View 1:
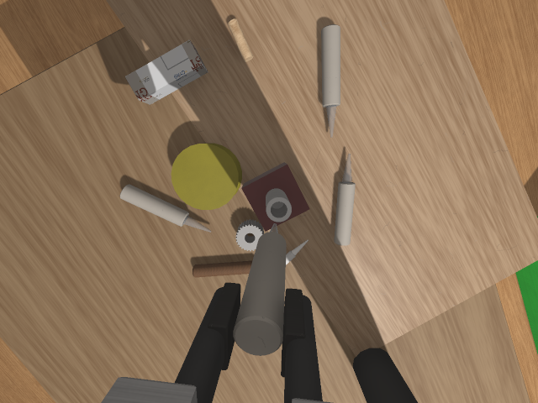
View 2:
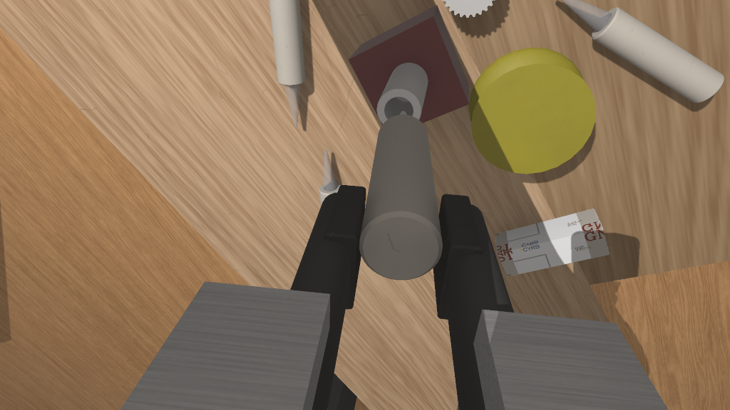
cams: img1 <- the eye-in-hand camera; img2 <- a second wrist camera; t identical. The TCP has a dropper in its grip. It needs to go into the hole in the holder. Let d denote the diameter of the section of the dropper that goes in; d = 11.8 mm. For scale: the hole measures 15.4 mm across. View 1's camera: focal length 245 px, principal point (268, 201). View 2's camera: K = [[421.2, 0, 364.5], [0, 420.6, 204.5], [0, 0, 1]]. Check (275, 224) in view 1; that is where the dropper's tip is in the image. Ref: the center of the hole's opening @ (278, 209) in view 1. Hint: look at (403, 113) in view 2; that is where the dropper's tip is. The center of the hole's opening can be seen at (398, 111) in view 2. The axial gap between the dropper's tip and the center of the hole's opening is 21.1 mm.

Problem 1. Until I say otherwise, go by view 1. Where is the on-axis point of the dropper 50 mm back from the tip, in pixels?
(270, 255)

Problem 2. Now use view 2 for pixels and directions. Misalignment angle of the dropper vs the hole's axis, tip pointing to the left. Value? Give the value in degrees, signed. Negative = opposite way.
+4.6

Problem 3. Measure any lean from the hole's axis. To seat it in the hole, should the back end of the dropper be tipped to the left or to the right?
left

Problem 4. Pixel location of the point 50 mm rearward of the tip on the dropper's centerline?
(402, 151)

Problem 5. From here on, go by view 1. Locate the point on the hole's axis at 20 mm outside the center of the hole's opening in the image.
(280, 215)

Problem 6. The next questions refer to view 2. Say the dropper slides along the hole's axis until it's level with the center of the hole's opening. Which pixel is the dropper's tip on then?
(408, 98)

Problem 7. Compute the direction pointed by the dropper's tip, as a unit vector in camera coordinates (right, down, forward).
[0.09, -0.48, 0.88]

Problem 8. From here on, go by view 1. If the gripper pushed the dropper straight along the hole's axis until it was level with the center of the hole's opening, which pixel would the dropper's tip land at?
(273, 217)

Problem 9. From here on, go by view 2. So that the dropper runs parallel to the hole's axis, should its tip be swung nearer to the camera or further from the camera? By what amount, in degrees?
nearer, 6.9°

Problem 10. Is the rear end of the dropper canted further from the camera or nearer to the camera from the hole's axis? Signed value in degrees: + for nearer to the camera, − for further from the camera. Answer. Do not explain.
+6.9

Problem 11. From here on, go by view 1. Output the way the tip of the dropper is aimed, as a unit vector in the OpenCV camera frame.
[0.08, -0.30, 0.95]

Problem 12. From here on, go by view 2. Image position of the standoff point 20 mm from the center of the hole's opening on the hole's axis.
(393, 126)

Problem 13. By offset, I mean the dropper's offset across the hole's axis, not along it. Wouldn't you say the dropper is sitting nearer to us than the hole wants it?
Yes

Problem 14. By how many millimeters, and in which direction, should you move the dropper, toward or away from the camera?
8 mm away from the camera

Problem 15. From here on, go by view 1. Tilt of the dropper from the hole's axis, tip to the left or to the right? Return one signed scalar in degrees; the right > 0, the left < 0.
+7.2
